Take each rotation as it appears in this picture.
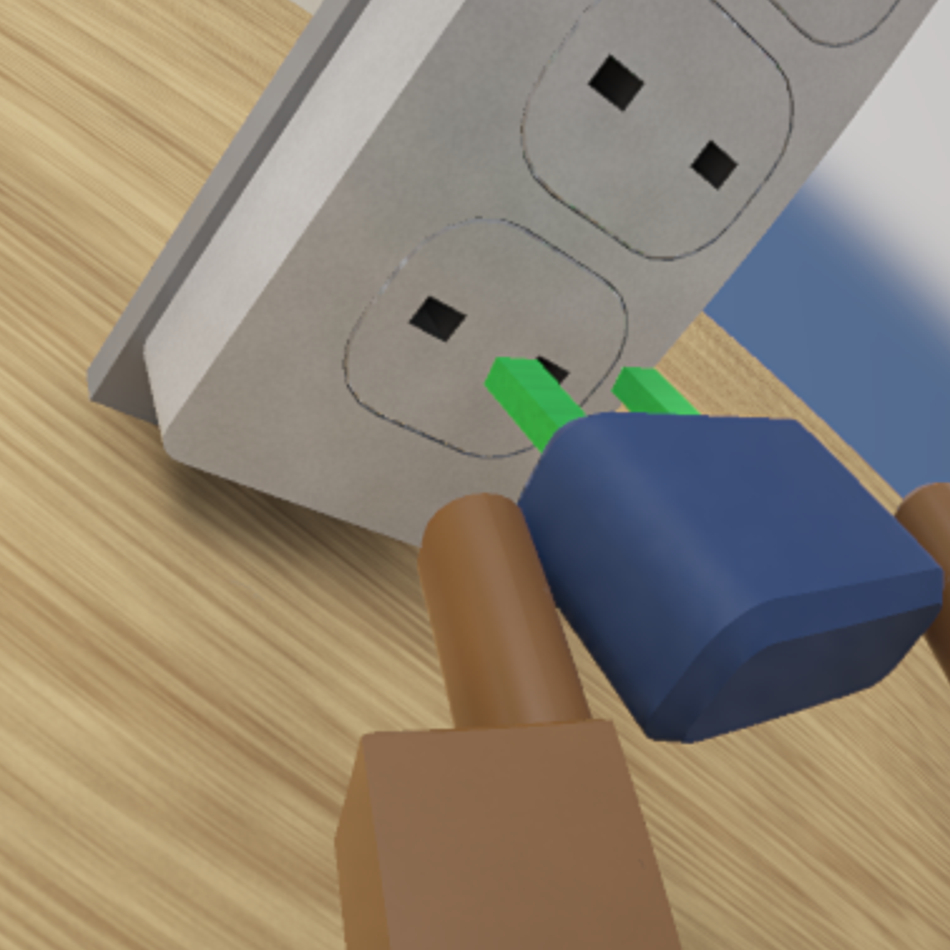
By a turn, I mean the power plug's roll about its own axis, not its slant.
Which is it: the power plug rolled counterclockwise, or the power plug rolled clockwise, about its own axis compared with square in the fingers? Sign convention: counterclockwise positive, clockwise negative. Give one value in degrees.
-14
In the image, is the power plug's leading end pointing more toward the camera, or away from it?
Away
